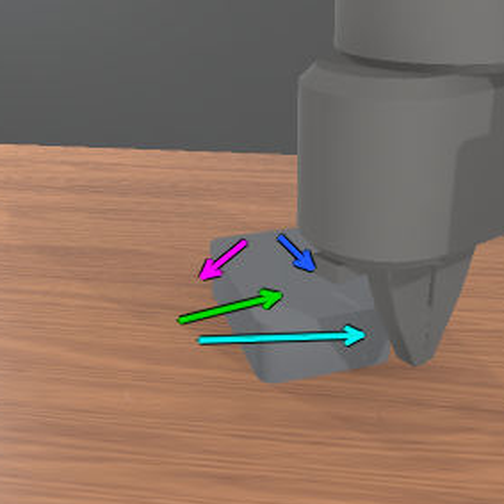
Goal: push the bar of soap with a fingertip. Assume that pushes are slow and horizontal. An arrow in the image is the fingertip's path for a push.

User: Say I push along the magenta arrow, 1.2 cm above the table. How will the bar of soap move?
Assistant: It slides, and turns counterclockwise by about 20° (seen from above).

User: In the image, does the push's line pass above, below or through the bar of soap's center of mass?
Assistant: Above it

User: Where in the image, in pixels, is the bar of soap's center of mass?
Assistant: (293, 295)

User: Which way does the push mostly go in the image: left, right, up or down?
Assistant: left
